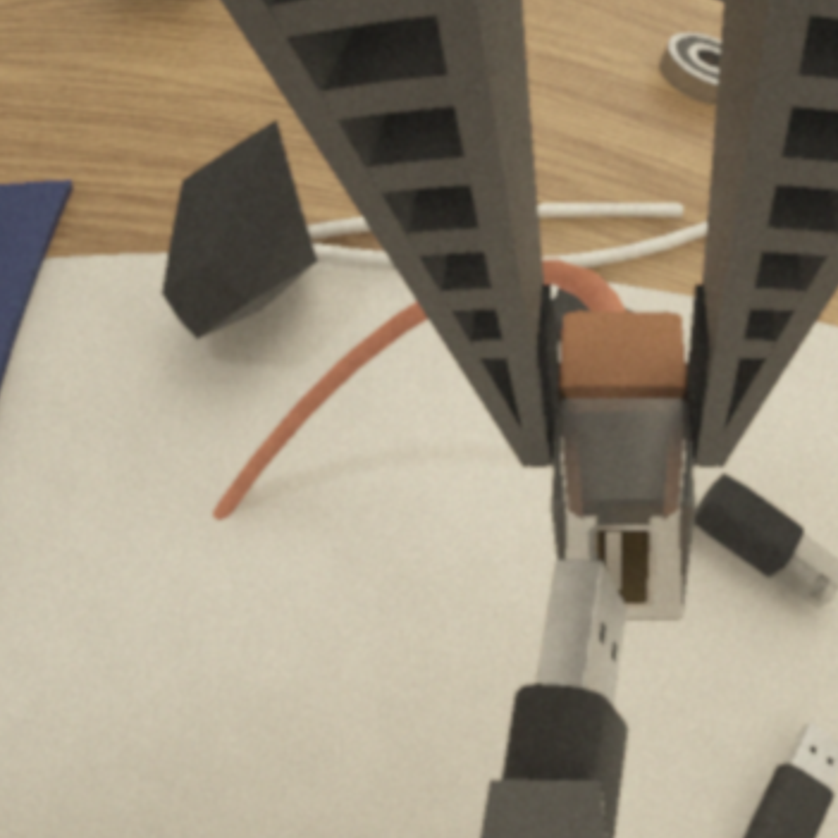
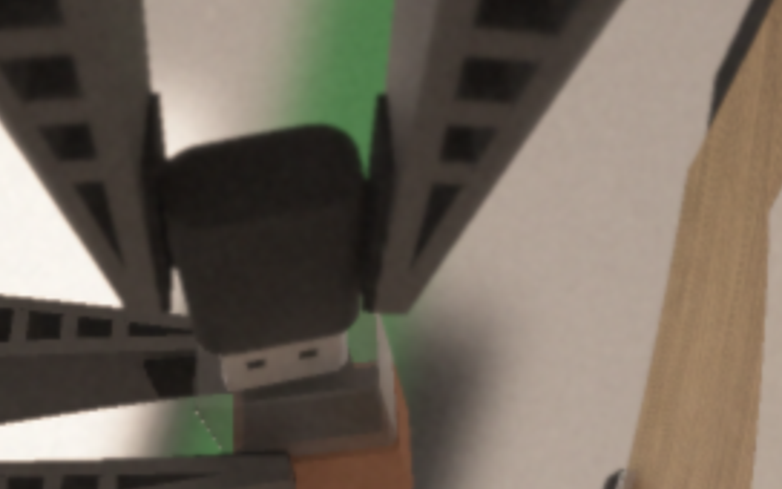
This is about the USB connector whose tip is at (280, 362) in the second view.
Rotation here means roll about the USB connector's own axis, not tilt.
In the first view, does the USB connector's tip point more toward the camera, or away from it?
away
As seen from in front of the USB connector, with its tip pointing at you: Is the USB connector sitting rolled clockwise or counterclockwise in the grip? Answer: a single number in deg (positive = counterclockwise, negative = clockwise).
-11.3
